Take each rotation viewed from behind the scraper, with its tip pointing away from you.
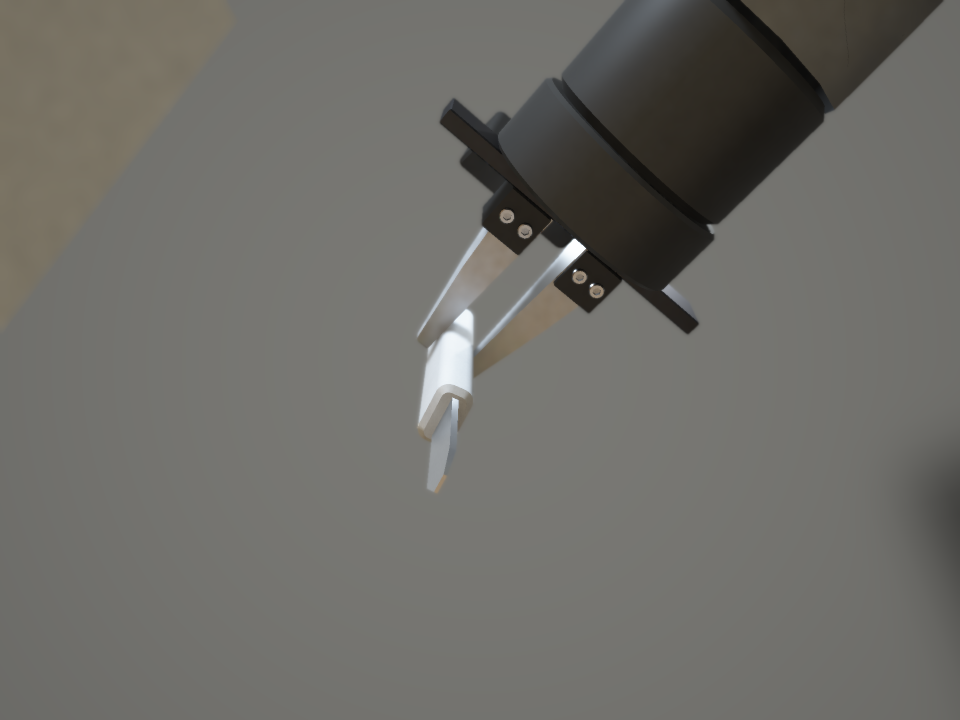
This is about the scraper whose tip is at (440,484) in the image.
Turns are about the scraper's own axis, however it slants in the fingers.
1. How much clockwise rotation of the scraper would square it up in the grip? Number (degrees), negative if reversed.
-14
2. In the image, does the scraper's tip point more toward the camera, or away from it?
toward
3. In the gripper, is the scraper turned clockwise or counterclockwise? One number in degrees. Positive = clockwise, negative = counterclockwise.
14
